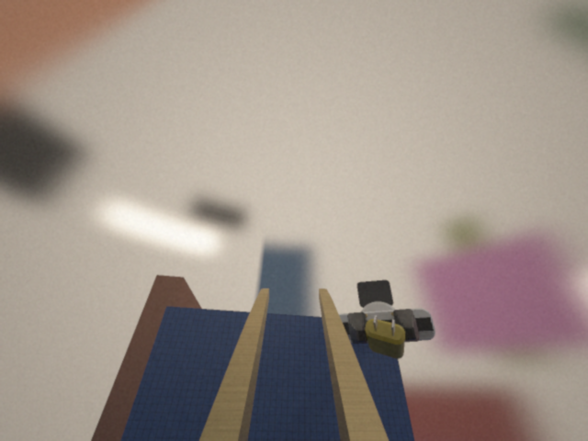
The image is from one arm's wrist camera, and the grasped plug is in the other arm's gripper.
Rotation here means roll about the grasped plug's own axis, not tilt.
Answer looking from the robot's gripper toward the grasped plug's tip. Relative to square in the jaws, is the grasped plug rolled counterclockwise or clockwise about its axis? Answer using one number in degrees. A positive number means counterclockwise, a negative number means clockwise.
18
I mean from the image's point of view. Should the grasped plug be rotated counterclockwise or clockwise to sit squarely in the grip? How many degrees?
Counterclockwise, 18°
